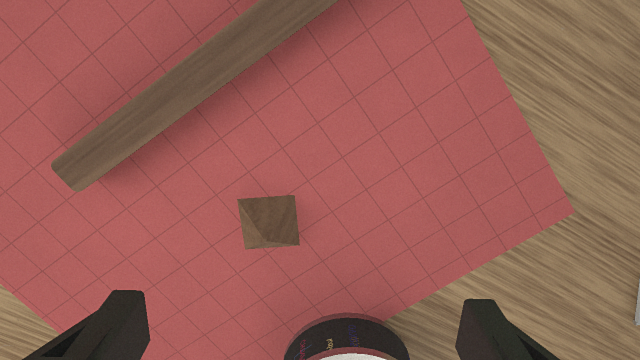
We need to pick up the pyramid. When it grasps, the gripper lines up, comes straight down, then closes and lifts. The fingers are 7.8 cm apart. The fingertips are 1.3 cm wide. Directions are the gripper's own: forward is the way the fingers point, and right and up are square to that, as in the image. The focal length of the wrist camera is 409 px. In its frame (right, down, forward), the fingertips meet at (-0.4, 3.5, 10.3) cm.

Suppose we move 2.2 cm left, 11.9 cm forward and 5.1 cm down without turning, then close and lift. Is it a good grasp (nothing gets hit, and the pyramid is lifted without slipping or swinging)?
No
